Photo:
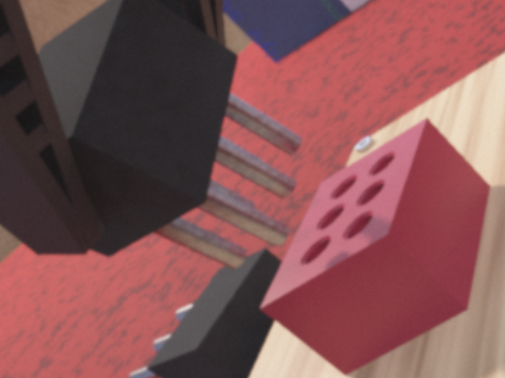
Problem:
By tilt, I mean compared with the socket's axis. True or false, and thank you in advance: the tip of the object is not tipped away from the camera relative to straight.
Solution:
False

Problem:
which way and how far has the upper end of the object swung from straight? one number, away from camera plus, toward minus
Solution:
-15°

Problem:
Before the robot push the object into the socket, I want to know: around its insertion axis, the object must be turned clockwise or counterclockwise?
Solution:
Counterclockwise

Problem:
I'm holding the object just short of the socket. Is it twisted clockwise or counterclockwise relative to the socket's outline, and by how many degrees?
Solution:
Clockwise, 5 degrees.

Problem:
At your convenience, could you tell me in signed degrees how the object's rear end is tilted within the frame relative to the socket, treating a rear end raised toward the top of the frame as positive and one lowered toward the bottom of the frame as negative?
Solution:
-11°

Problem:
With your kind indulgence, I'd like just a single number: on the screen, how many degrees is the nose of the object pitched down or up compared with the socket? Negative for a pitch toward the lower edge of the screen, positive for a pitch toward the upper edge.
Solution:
+11°

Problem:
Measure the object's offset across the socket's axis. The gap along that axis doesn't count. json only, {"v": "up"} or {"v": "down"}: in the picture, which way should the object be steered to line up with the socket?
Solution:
{"v": "up"}

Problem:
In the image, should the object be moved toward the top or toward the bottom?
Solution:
Top
